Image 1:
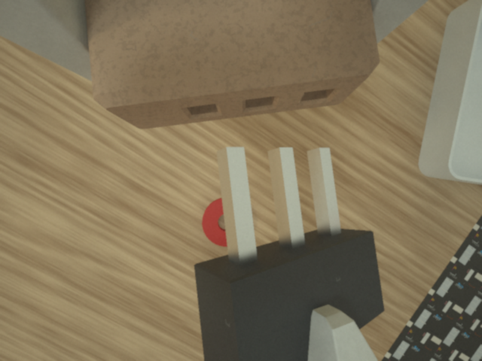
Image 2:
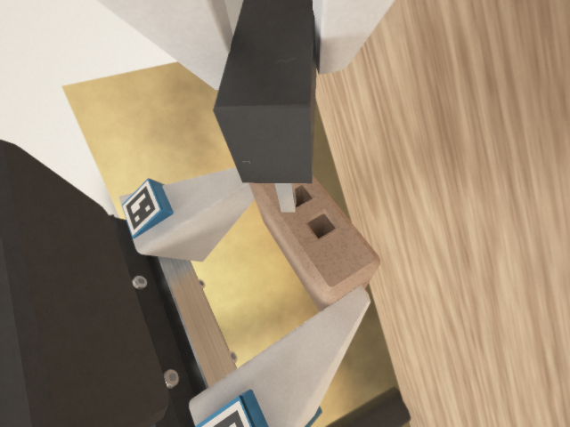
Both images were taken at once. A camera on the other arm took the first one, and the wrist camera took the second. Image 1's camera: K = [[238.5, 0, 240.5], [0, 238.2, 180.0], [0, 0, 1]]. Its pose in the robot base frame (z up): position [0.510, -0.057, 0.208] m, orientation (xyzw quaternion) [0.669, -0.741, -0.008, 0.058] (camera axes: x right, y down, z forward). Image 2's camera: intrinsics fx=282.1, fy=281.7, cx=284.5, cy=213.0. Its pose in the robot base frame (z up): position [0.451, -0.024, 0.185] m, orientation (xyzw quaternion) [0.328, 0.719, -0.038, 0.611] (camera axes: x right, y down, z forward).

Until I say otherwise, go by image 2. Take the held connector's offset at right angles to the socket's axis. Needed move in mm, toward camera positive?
2.7 mm
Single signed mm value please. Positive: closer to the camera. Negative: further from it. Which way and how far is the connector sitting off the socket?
-2.7
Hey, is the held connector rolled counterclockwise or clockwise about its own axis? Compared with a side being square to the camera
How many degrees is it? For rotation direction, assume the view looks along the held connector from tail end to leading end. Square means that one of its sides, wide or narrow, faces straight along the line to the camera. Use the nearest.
10 degrees clockwise
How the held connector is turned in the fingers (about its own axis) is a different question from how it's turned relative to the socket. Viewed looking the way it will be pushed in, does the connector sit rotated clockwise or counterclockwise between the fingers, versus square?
clockwise
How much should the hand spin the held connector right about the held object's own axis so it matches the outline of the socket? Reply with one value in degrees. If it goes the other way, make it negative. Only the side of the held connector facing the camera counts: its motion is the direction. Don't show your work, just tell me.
35
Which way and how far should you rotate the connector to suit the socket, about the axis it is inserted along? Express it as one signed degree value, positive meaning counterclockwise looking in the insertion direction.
+35°
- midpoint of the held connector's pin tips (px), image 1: [280, 149]
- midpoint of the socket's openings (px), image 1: [260, 104]
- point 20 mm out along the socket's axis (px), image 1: [272, 200]
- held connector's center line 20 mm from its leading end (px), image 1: [292, 247]
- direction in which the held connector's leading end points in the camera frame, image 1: [-0.12, -0.99, 0.05]
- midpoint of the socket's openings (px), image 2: [298, 194]
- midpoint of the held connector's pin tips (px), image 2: [291, 168]
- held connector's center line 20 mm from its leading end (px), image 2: [284, 111]
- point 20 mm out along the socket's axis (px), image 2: [294, 150]
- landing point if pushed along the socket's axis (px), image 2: [294, 187]
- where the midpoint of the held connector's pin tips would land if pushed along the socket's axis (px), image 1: [274, 103]
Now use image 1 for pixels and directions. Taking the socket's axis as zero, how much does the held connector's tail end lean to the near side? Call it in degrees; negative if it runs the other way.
0
